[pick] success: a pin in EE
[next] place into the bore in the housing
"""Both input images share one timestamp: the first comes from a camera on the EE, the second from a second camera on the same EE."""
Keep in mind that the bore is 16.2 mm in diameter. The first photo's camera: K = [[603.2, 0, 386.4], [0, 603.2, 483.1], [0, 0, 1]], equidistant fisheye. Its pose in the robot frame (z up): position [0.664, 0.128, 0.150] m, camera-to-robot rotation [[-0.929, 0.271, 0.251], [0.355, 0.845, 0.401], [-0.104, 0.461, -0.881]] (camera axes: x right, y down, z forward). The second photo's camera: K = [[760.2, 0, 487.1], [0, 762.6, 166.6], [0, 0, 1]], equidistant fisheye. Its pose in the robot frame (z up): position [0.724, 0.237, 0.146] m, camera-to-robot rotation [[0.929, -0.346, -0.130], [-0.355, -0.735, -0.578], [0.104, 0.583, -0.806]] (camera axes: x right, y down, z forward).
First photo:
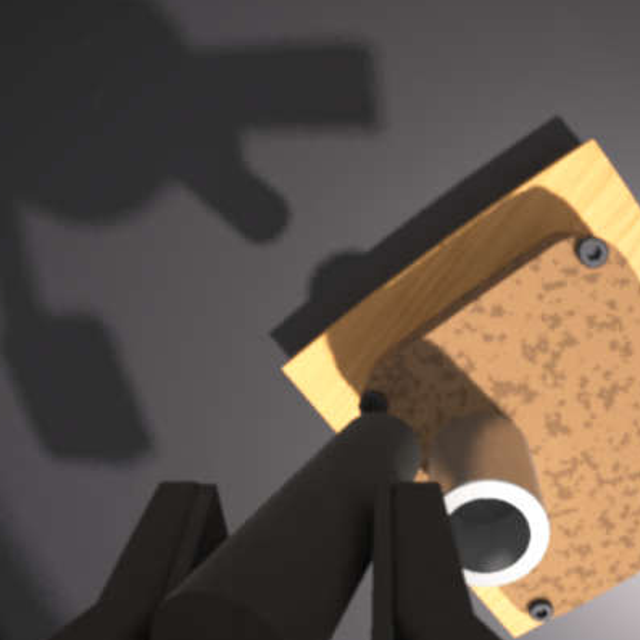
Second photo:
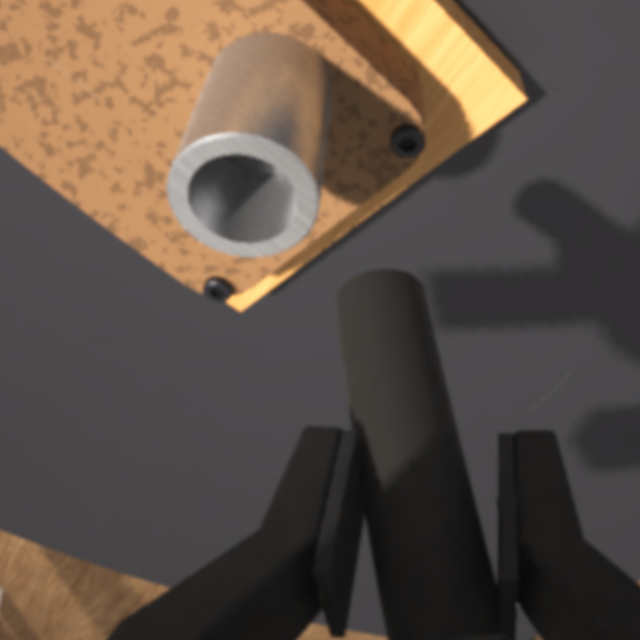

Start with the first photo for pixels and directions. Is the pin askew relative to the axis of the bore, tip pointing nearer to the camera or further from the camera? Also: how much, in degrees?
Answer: 6° further

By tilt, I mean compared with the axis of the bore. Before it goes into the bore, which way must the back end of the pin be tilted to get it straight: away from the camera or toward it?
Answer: The back end must be tilted 6° away from the camera.

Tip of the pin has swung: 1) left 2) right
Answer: 2

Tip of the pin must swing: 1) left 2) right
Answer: 1

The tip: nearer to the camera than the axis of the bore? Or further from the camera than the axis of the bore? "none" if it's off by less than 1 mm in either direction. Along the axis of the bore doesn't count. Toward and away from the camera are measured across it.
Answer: nearer

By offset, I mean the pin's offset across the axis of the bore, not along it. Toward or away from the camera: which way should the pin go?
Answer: Away from the camera

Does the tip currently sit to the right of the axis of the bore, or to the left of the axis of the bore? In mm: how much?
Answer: 19.0 mm left

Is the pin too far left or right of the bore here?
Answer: left
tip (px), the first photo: (378, 454)
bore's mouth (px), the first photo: (486, 537)
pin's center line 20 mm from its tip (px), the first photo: (341, 503)
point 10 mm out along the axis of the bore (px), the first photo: (488, 569)
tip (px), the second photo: (380, 299)
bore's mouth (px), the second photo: (241, 200)
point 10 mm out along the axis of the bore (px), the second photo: (230, 247)
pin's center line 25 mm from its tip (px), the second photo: (406, 443)
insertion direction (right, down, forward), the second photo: [-0.10, -0.58, 0.81]
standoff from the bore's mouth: 4.3 mm
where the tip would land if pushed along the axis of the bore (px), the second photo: (380, 279)
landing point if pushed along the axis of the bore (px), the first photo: (381, 443)
